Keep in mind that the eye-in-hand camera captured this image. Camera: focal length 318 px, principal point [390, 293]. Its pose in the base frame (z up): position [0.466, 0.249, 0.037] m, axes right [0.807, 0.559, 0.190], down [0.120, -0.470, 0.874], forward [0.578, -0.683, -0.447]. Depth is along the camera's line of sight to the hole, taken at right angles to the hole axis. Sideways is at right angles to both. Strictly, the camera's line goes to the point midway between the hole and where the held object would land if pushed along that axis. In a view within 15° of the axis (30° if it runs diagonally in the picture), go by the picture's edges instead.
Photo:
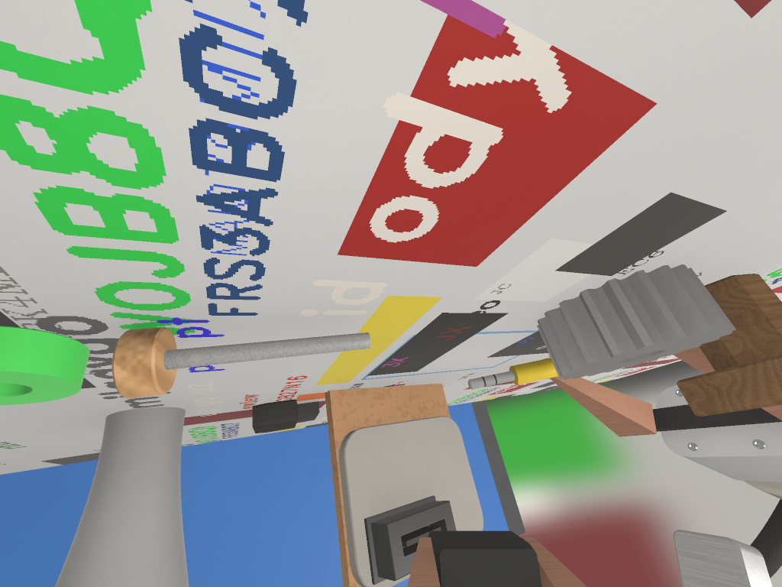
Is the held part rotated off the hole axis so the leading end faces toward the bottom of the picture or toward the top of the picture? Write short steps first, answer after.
Leading end at [465, 540]
30 mm back along its center line: [486, 566]
If it were straight, that would be at [531, 545]
The difference has a component of 24.3 px toward the bottom of the picture
At about 4.1 px/mm, that's 24.3 / 4.1 = 5.9 mm
Its rear end leans asin(5.9 / 30) = 11° that way, so its leading end points toward the top of the picture
So: up

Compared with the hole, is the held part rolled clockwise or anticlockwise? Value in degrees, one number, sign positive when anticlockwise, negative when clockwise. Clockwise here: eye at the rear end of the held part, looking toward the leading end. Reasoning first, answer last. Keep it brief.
Across its leading end, its midline runs from [433, 540] to [497, 540]
Matched to the hole, that would run from [434, 547] to [496, 533]
So it's rolled about 11° clockwise
So: -11

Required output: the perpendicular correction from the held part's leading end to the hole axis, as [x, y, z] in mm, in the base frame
[-1.9, 0.0, -0.8]

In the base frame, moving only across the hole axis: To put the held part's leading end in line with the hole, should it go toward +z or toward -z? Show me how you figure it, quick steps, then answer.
Move toward the bottom of the picture ≈ -0.2 mm, along [-0.30, 0.00, 0.95]
Move away from the viewer ≈ -2.1 mm, along [0.95, 0.00, 0.30]
z: -0.2 × 0.95 + -2.1 × 0.3 = -0.8 mm
So: -z

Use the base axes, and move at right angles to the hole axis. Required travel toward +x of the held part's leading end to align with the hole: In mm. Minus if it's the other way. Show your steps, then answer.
Move toward the bottom of the picture ≈ -0.2 mm, along [-0.30, 0.00, 0.95]
Move away from the viewer ≈ -2.1 mm, along [0.95, 0.00, 0.30]
x: -0.2 × -0.3 + -2.1 × 0.95 = -1.9 mm
So: -1.9

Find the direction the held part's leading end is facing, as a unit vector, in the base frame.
[0.57, -0.82, -0.03]

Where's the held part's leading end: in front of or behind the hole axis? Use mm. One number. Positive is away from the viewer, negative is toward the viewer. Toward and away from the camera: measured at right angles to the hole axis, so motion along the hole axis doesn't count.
2.1

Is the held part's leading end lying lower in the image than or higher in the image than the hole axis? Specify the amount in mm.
lower, 0.2 mm

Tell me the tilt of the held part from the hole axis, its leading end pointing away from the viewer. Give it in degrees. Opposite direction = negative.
33

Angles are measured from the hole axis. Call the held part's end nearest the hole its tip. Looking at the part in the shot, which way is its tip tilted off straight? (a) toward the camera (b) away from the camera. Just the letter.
b

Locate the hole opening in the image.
[425, 536]

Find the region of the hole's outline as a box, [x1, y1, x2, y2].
[400, 518, 448, 557]

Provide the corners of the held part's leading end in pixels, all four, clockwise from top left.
[432, 530], [496, 530], [498, 550], [433, 550]

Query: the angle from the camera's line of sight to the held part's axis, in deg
16°

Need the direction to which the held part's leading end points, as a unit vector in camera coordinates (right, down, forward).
[-0.01, 0.43, 0.90]

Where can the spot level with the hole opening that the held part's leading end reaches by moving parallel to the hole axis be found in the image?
[429, 537]
